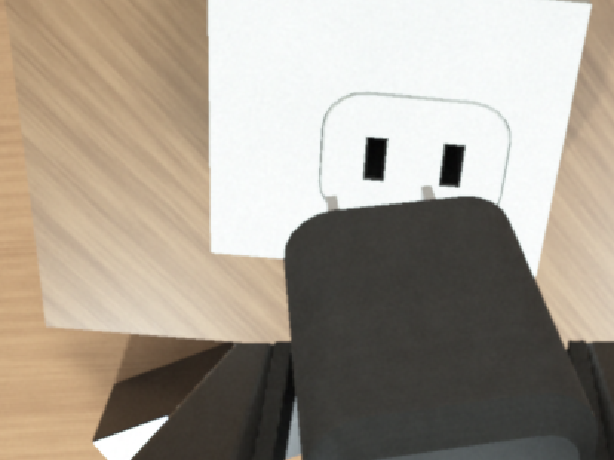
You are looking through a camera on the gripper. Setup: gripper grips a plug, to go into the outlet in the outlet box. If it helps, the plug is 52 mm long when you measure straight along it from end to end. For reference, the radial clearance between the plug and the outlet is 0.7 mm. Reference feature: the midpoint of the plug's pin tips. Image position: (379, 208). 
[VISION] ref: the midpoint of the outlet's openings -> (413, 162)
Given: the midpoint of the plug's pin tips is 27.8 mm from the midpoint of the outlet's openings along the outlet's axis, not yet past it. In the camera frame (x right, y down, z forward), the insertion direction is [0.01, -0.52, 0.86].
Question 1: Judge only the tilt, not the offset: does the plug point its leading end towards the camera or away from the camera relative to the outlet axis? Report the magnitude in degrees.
0°
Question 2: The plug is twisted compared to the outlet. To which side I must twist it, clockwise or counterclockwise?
Clockwise
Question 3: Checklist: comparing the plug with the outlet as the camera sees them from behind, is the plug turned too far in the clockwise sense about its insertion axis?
No
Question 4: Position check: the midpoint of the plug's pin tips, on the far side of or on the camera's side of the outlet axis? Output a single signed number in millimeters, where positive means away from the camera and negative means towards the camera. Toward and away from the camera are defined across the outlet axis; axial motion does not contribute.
-10
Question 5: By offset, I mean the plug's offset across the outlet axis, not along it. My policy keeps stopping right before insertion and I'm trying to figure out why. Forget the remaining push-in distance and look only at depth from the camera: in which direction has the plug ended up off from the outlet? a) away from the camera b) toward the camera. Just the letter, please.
b
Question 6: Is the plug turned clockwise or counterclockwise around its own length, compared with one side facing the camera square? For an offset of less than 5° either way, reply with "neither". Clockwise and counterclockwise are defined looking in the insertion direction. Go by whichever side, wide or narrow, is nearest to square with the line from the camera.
Clockwise
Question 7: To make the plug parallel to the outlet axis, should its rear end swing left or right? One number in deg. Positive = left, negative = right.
10
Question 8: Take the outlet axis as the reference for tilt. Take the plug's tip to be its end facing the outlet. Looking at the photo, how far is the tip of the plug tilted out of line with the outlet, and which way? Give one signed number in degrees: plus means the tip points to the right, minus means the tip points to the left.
-10°
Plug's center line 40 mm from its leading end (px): (433, 433)
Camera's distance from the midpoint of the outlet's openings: 16.1 cm
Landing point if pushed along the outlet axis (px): (386, 109)
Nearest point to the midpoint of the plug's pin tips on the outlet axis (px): (411, 267)
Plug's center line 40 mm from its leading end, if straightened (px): (363, 435)
